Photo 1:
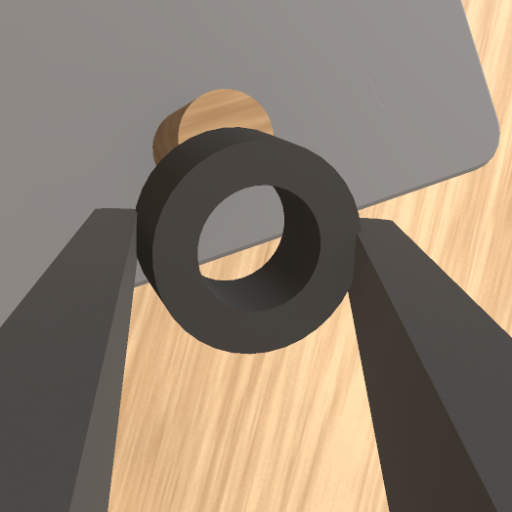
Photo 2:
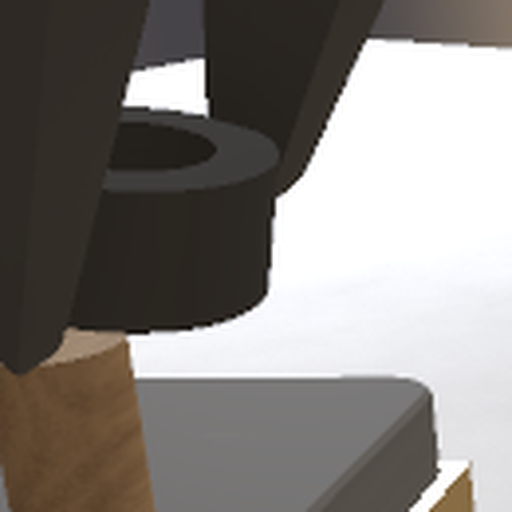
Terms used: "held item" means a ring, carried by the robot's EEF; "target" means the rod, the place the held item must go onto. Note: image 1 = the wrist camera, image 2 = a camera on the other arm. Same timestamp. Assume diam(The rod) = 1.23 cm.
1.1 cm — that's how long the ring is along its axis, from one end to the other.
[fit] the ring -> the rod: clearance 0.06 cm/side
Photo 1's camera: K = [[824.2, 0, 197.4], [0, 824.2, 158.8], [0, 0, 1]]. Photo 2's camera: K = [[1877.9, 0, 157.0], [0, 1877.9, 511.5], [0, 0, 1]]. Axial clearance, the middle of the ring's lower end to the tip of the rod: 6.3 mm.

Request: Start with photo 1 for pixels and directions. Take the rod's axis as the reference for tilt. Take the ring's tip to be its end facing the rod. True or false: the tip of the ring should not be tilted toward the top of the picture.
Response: True
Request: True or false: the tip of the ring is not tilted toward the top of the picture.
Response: False
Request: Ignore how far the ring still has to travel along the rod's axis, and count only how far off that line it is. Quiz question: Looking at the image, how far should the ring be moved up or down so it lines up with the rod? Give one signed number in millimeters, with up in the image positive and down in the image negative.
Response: +10.6 mm
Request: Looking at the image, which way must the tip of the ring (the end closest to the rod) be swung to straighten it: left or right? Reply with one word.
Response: right
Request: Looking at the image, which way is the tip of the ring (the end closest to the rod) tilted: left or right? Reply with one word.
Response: left
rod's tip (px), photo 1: (226, 138)
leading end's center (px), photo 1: (229, 224)
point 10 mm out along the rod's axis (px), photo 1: (249, 130)
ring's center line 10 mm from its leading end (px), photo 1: (258, 247)
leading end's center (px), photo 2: (121, 281)
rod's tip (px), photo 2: (53, 344)
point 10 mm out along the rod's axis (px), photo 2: (33, 225)
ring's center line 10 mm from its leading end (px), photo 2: (126, 154)
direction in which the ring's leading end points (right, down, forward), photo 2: [-0.05, 0.89, 0.45]
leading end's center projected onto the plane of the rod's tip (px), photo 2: (134, 359)
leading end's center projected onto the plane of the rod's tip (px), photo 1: (216, 223)
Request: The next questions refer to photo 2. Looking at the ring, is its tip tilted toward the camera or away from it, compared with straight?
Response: away
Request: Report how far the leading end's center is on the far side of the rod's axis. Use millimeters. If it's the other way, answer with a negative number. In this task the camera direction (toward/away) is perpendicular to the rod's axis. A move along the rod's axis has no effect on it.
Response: -8.8
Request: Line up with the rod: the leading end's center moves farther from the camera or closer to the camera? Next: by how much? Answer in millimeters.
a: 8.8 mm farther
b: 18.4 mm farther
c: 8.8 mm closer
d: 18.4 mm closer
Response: a
